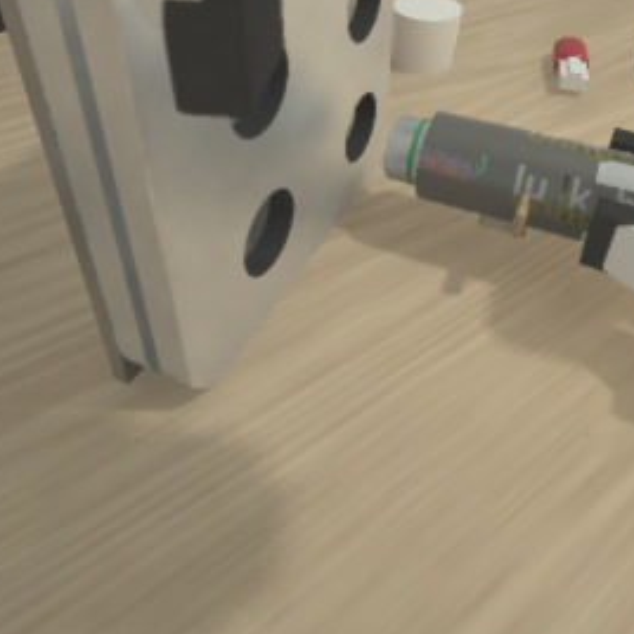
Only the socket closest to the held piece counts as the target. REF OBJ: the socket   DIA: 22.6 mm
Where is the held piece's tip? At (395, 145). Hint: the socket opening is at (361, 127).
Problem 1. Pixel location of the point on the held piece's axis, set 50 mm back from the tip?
(564, 187)

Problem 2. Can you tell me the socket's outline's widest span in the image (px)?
73 px

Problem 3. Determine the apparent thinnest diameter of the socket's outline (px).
25 px

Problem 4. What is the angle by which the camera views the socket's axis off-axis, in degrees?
70°

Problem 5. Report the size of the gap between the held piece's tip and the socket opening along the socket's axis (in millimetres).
12.9 mm

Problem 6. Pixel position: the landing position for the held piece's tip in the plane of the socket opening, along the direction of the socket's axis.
(355, 134)
